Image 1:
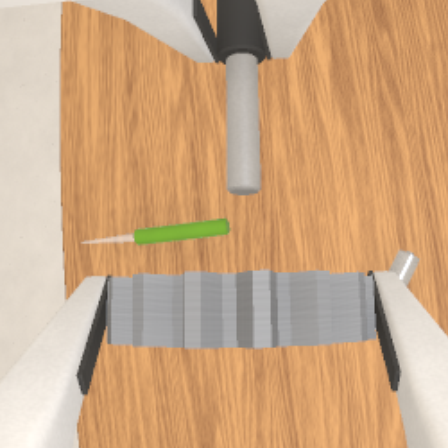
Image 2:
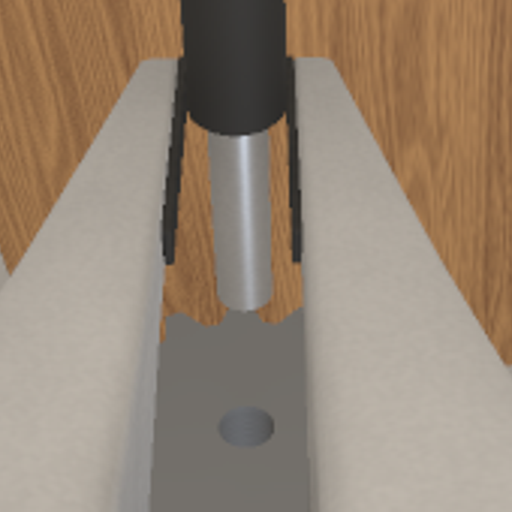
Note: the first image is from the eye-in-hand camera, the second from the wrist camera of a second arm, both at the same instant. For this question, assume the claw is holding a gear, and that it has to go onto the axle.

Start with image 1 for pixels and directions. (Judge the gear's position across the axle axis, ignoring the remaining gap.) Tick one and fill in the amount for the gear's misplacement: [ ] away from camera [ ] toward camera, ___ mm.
Toward camera, 7.7 mm

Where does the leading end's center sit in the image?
(239, 283)

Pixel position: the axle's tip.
(244, 191)

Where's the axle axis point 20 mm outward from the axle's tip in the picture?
(245, 286)

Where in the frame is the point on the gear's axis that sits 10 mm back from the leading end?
(240, 334)

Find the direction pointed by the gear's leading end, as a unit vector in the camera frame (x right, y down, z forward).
[-0.02, -0.91, 0.41]

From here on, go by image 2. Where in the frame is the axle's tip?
(244, 294)

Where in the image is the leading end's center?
(246, 426)

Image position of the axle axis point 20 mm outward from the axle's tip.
(248, 386)

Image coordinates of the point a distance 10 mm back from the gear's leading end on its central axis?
(248, 465)

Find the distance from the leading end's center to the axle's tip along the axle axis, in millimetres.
19.8 mm

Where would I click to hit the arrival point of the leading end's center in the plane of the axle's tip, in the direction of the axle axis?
(242, 337)

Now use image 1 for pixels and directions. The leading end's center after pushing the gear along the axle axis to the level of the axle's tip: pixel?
(238, 183)
